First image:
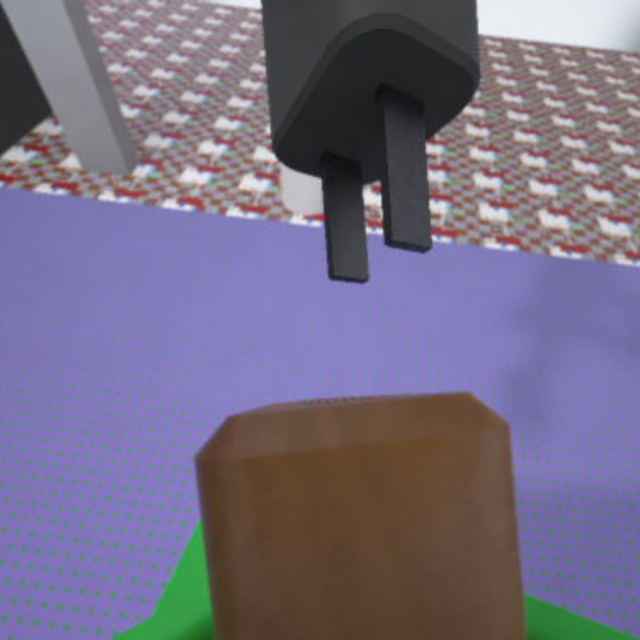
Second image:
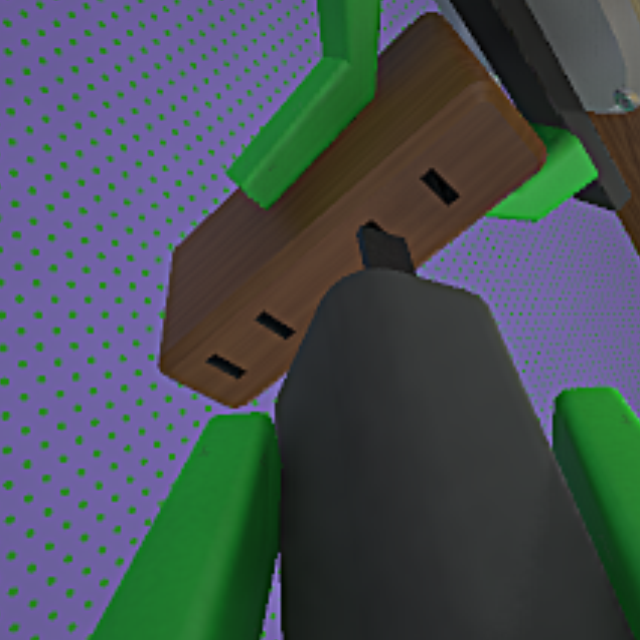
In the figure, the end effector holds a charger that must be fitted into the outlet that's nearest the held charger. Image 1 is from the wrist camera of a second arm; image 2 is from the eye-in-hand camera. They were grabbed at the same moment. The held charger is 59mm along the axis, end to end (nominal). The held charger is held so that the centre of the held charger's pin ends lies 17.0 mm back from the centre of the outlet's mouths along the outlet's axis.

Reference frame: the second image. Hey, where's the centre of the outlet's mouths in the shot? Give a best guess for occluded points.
(409, 213)

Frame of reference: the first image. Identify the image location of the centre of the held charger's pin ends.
(375, 267)

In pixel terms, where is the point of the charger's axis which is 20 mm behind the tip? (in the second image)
(384, 375)

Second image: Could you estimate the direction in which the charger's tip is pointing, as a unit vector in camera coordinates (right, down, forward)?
[-0.19, -0.62, 0.76]

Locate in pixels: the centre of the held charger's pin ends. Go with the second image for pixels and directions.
(362, 272)

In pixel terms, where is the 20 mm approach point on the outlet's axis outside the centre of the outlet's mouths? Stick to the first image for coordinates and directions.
(316, 225)

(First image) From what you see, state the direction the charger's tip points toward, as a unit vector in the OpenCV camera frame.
[0.07, 1.00, 0.03]

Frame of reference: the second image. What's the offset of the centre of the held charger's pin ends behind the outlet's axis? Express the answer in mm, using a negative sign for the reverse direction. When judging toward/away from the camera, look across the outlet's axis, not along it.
-4

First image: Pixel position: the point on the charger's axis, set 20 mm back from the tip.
(365, 113)

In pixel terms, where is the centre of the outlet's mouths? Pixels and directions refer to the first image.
(333, 400)

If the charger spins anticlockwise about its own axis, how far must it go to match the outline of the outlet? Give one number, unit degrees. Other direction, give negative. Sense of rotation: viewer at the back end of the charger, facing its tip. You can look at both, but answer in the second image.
-25

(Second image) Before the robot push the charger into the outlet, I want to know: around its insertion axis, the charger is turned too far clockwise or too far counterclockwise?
Too far counterclockwise

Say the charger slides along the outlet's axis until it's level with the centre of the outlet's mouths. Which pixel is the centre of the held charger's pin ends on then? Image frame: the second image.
(346, 207)

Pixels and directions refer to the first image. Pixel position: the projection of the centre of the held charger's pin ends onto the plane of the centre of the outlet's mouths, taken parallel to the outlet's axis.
(387, 394)

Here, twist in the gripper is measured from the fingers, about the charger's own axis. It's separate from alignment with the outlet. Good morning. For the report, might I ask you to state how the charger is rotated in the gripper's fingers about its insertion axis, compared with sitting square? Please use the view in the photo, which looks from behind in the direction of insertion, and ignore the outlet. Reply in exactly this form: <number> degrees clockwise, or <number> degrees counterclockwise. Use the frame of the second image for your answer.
28 degrees clockwise

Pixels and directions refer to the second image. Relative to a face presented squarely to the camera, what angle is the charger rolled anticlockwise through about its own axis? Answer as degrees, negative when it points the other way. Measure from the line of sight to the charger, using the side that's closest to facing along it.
-32

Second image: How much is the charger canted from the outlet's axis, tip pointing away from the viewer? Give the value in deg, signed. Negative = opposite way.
+1
